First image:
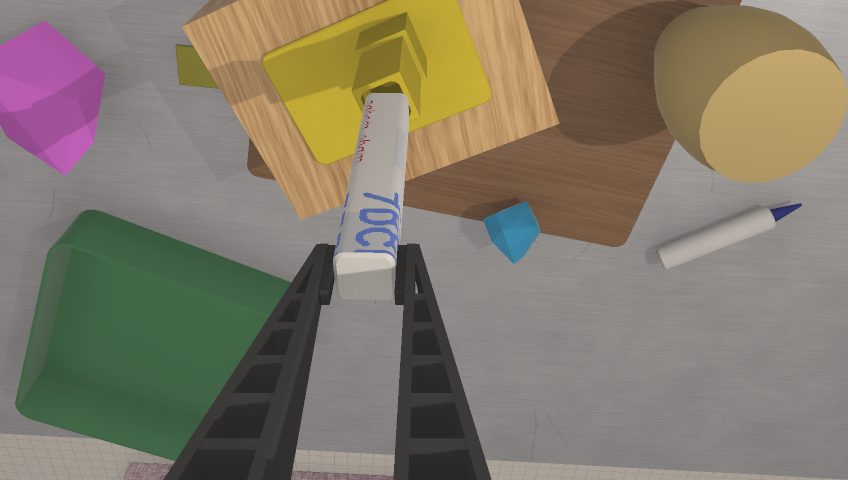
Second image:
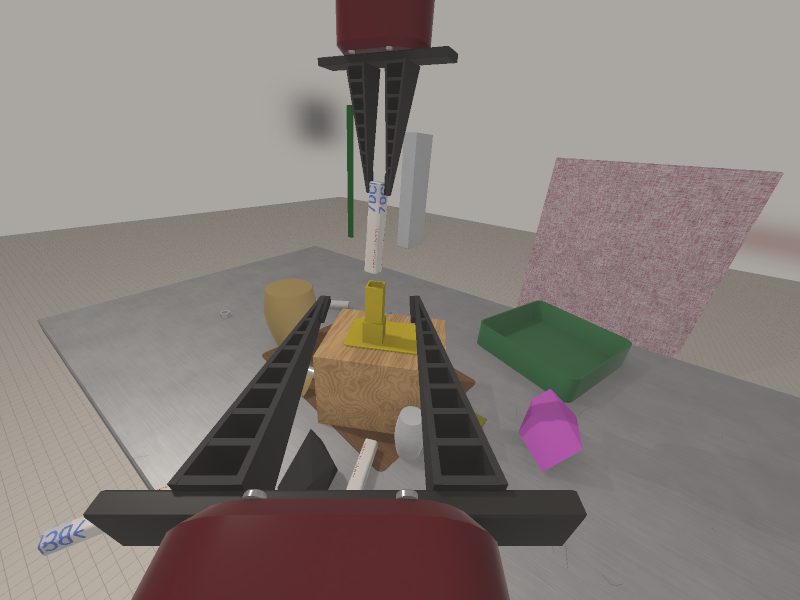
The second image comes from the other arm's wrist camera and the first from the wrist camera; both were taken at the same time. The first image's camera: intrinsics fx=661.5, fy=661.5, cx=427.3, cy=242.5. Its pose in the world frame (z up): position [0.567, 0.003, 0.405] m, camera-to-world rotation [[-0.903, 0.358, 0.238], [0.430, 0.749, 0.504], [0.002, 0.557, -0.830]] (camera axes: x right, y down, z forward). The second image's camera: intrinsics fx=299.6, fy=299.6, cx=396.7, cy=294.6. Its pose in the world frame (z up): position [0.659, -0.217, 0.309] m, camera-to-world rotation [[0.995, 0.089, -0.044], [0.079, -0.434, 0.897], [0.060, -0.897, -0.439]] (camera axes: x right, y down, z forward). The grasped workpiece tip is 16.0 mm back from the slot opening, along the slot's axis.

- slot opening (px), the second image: (375, 284)
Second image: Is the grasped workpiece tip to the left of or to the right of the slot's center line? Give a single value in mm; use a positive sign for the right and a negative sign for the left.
-3.5
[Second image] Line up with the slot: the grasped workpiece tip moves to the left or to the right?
right
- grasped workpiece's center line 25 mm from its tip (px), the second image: (374, 248)
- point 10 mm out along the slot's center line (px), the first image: (384, 115)
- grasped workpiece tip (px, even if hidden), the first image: (387, 111)
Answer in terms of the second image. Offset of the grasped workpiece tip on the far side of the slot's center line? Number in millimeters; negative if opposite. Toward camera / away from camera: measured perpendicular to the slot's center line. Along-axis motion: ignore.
-2.6
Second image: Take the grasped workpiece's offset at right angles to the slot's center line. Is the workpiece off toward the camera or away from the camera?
toward the camera
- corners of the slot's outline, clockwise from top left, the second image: (370, 280), (383, 282), (381, 288), (367, 286)
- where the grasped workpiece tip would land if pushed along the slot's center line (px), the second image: (372, 285)
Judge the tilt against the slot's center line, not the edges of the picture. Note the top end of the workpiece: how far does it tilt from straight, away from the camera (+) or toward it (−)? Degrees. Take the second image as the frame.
2°
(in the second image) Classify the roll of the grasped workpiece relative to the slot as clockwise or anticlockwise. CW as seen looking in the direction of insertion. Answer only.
clockwise
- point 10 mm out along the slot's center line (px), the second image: (376, 275)
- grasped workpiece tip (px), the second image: (373, 271)
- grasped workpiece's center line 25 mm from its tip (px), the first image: (382, 147)
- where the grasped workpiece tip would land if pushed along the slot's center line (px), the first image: (389, 94)
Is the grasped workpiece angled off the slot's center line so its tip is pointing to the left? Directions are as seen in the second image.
yes
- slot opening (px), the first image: (386, 105)
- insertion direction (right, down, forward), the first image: [0.00, -0.56, 0.83]
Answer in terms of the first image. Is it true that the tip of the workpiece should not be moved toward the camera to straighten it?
Yes
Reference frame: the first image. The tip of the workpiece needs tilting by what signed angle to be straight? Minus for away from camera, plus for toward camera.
-3°
